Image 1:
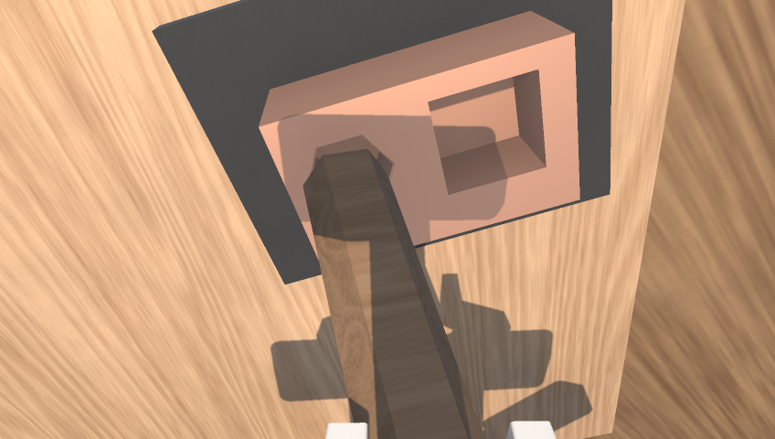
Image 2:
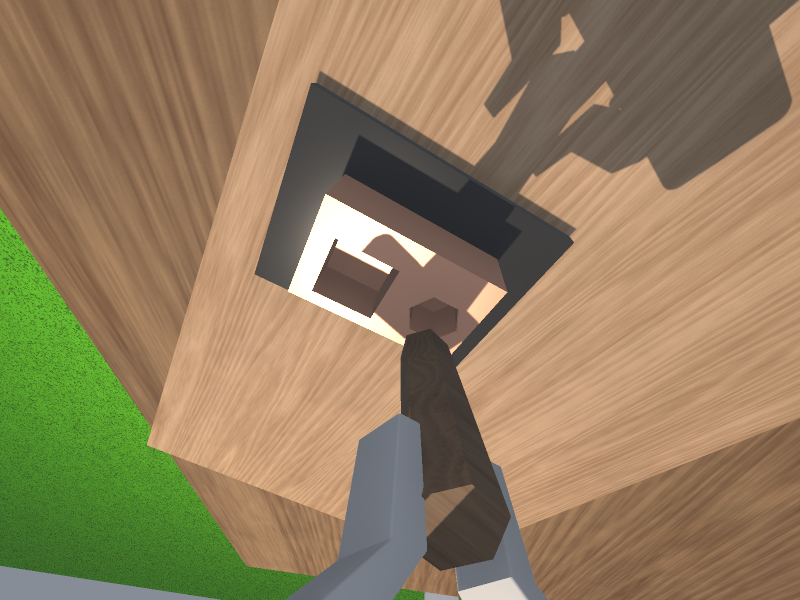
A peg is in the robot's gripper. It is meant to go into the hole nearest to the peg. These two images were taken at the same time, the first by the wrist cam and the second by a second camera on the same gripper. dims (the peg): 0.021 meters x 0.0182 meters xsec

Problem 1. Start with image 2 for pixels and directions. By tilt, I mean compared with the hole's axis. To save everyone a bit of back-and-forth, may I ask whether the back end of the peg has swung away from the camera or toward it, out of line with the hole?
Toward
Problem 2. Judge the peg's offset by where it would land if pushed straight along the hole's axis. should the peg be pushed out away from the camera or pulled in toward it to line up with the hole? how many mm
pulled in toward the camera, 6.1 mm
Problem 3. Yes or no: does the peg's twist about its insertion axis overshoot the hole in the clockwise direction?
Yes
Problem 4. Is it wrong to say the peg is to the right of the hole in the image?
Yes
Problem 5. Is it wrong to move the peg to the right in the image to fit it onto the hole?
No
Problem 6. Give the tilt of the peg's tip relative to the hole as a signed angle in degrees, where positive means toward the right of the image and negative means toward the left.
-6°
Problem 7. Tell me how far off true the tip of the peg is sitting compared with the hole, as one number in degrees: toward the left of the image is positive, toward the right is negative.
6°
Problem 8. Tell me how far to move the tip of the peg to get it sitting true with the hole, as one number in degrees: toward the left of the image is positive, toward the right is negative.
-6°
